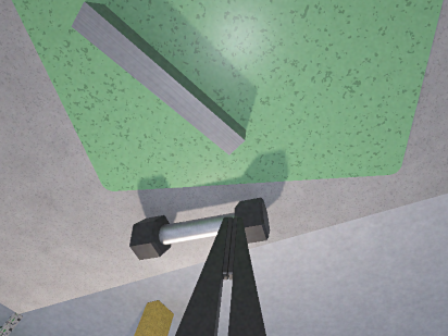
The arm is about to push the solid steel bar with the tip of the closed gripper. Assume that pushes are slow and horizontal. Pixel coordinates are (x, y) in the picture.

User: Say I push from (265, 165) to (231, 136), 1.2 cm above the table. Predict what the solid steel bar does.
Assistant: It slides along with almost no turn.
